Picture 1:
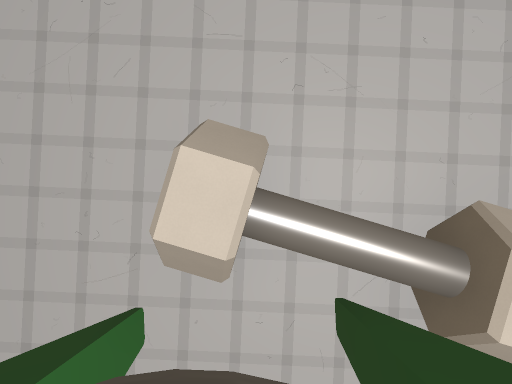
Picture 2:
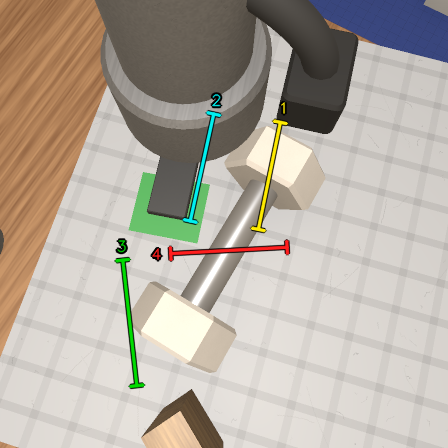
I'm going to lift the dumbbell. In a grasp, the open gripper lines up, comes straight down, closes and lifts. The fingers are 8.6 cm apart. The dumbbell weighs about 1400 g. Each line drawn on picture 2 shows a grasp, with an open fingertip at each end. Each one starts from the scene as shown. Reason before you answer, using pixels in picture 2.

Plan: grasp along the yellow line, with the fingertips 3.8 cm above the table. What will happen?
Open fingertips: (258, 229) and (280, 122)
Way in: a finger hits the dumbbell at (250, 226).
Answer: A finger hits the dumbbell on the way in.

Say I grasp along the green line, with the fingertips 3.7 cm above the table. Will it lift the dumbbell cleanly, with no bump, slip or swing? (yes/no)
Open fingertips: (122, 260) and (136, 385)
Way in: clear.
The fingers overlap it by 1.6 cm from their tips.
They meet a corner or a slope.
That's too steep for friction to hold.
Answer: no
